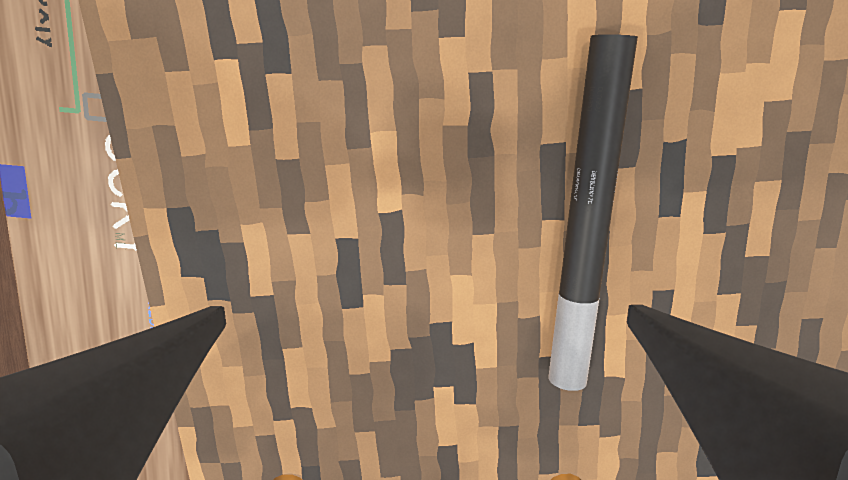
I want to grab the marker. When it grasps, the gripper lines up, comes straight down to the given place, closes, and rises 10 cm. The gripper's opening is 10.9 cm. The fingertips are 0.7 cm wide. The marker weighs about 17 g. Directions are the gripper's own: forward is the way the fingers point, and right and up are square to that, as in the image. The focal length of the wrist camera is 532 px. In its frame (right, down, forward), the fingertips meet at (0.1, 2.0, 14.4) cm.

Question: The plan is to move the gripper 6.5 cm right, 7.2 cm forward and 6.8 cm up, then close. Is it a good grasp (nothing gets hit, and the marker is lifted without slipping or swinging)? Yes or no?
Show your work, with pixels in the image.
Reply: Open fingertips: (453, 56) and (756, 55)
Their height above the table: 0.7 cm
Way in: clear.
The fingers overlap it by 0.9 cm from their tips.
Width at the pads: 1.5 cm
Once gripped, the pads press on it head-on.
Weight: about 17 g
Center of mass: (588, 226), 6.4 cm horizontally from the middle of where it's gripped
The pads can hold that.
Answer: Yes

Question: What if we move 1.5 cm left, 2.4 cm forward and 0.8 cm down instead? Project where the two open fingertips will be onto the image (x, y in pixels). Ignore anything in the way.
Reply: (206, 304) and (550, 303)

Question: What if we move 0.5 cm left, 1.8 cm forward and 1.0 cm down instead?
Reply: (233, 317) and (586, 316)

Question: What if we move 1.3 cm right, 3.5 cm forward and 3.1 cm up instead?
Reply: (292, 176) and (638, 175)

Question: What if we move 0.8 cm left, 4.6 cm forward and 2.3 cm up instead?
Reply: (242, 193) and (562, 192)

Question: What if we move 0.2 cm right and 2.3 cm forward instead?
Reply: (256, 282) and (605, 281)

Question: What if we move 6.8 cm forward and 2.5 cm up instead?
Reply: (281, 176) and (569, 175)

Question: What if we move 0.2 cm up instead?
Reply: (224, 310) and (628, 308)
